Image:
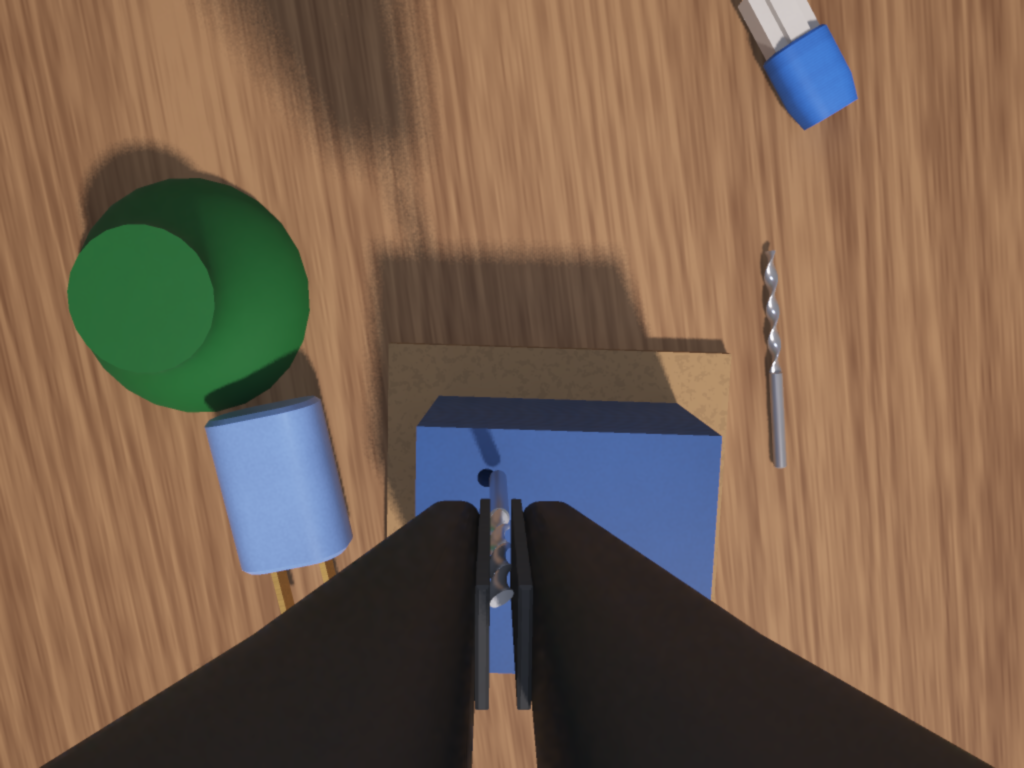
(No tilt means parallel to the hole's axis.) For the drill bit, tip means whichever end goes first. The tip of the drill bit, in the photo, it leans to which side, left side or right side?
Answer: left
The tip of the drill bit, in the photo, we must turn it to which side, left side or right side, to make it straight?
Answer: right
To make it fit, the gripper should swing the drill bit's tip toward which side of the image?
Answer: Right
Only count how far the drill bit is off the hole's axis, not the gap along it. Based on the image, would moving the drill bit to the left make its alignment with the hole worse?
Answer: No
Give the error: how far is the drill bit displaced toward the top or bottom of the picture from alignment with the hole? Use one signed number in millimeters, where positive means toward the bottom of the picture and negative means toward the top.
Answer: -0.9 mm
